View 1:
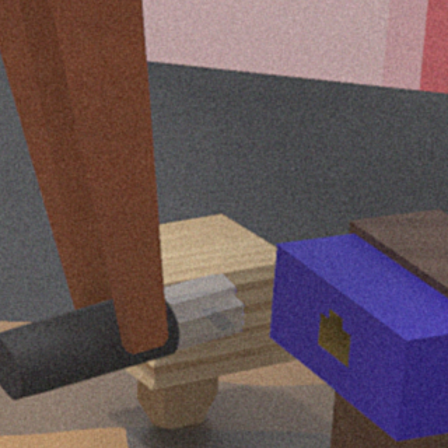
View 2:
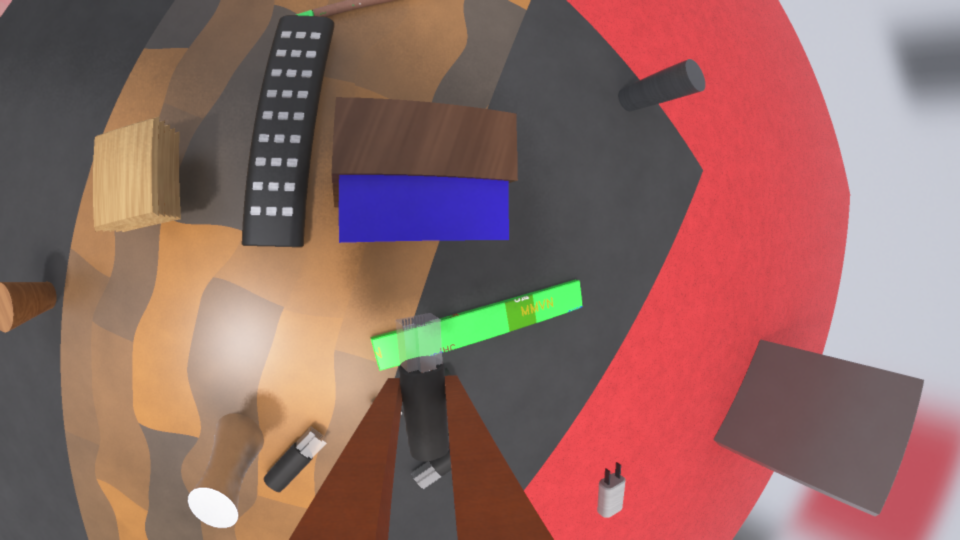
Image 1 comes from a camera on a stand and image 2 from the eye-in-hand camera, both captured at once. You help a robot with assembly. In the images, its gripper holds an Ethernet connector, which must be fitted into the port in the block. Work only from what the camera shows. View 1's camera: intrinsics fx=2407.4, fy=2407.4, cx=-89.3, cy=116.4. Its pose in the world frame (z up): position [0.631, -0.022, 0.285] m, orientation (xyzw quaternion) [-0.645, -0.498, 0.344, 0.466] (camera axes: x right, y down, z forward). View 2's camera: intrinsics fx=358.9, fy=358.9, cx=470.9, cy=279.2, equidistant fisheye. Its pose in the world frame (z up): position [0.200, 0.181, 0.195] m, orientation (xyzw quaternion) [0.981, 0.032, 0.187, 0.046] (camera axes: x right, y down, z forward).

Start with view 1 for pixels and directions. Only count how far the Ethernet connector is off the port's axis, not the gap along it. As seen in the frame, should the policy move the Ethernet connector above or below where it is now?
Below

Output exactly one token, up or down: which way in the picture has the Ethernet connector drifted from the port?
up

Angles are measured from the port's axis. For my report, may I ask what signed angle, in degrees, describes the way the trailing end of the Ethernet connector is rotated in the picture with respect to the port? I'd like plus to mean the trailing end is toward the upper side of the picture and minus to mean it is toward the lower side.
-7.4°

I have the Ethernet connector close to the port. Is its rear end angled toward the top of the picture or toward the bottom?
Bottom

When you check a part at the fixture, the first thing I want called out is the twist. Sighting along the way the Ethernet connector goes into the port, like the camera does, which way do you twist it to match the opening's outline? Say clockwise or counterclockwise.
counterclockwise
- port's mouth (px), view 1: (334, 339)
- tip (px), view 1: (228, 302)
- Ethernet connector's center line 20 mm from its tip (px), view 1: (140, 327)
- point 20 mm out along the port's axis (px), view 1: (246, 352)
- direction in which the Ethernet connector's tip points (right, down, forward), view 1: [0.91, -0.22, 0.35]
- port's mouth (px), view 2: (420, 240)
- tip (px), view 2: (417, 318)
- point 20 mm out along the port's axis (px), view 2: (421, 303)
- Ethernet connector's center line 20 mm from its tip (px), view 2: (422, 378)
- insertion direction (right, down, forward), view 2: [0.00, -0.99, -0.11]
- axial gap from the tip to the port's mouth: 23 mm
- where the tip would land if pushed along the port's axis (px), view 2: (415, 240)
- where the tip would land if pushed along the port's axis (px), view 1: (329, 288)

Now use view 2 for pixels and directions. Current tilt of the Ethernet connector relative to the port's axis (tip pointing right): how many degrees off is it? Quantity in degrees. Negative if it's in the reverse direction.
-1.9

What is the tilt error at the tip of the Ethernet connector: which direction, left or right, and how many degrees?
Left, 1.9°
